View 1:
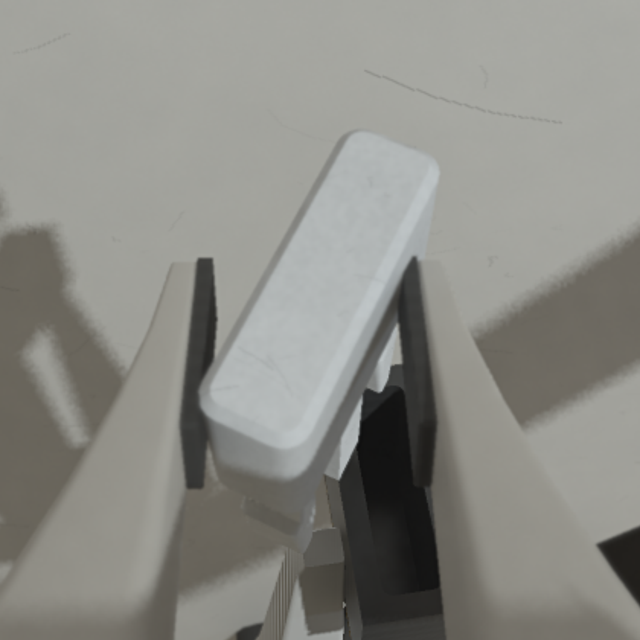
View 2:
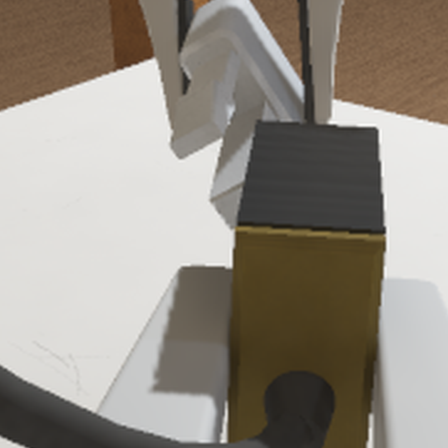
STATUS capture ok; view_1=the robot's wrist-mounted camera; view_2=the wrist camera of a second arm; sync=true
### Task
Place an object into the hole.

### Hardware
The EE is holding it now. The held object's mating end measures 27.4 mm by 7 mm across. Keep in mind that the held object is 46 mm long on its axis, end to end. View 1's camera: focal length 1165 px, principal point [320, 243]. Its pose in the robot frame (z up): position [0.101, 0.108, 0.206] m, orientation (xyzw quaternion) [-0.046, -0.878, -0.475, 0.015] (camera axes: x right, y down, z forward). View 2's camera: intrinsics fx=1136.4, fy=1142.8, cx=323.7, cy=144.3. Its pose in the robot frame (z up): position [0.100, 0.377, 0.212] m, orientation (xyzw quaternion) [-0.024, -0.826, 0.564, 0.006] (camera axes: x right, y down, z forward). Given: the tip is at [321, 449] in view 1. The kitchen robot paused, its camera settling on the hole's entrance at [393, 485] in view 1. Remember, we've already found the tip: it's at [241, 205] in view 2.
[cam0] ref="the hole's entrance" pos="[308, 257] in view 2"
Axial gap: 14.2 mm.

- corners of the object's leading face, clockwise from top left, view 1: [338, 352], [389, 375], [303, 555], [249, 529]
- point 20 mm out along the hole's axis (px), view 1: [402, 422]
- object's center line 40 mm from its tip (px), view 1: [324, 301]
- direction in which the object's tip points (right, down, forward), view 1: [-0.01, 0.49, 0.87]
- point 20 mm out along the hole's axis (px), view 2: [313, 189]
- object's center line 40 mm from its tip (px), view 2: [262, 88]
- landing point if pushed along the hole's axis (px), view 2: [231, 255]
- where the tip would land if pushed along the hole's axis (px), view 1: [321, 492]

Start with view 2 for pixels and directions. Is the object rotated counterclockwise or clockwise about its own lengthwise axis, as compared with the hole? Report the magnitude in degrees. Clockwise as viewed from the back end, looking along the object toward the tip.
clockwise, 34°

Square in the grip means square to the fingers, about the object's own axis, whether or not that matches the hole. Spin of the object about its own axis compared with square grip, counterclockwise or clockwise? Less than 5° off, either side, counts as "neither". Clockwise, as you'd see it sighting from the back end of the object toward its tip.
clockwise

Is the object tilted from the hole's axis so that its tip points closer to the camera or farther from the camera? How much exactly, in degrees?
farther, 4°

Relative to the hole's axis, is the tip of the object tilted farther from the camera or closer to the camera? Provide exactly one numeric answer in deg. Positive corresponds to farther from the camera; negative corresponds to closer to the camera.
4

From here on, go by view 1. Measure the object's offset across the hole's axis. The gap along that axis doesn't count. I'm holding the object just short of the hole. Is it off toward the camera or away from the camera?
It's off toward the camera.

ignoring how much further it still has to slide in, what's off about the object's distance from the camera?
it's too close
